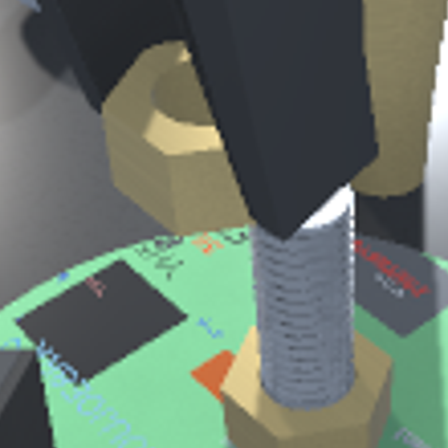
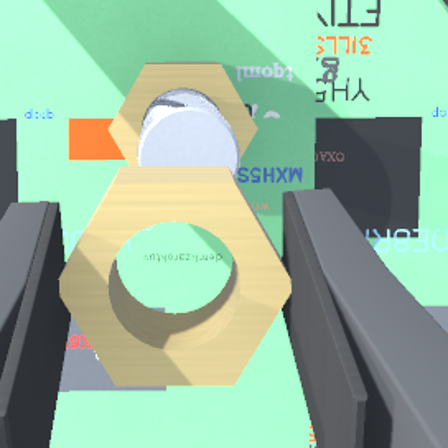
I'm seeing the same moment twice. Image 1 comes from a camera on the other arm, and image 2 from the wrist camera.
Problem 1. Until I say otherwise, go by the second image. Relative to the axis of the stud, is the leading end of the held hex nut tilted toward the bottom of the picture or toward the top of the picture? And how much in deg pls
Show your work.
Leading end at (174, 257)
10 mm back along its center line: (174, 278)
If it were straight, that would be at (175, 277)
The difference has a component of 0.1 px toward the bottom of the picture
At about 7.63 px/mm, that's 0.1 / 7.63 = 0.0 mm
Its rear end leans asin(0.0 / 10) = 0° that way
Final answer: 0°

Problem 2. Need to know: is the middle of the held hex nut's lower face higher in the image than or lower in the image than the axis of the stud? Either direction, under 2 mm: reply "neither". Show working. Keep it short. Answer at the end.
Leading end at (174, 257), stud at (188, 158)
Gap along the axis ≈ 10.2 mm
Pushed straight on, it lands at (173, 239)
Its miss has a component of 80.6 px toward the bottom of the picture
Scale that way ≈ 6.51 px/mm
Offset = 80.6 / 6.51 = 12.4 mm
Final answer: lower

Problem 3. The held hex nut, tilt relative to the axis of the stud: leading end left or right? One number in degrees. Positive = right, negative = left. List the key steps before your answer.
Leading end at (174, 257)
10 mm back along its center line: (174, 278)
If it were straight, that would be at (175, 277)
The difference has a component of 1.1 px left
At about 7.86 px/mm, that's 1.1 / 7.86 = 0.1 mm
Its rear end leans asin(0.1 / 10) = 1° that way, so its leading end points right
Final answer: 1
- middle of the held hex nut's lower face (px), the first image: (220, 170)
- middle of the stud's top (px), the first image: (300, 195)
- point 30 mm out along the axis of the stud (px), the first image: (295, 21)
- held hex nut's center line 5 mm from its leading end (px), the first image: (217, 141)
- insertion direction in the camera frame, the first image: [-0.04, 0.74, 0.67]
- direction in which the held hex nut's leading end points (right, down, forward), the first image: [-0.03, 0.75, 0.67]
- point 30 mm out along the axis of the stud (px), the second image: (196, 197)
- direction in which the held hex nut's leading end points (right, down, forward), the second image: [0.01, -0.12, 0.99]
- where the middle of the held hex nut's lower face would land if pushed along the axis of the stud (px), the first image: (225, 226)
